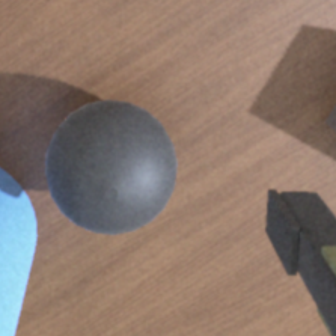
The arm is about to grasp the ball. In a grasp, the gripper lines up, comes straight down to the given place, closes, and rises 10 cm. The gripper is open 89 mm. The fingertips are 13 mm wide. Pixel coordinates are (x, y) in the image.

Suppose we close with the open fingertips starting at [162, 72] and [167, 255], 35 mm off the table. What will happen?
It slips out as the fingers close.
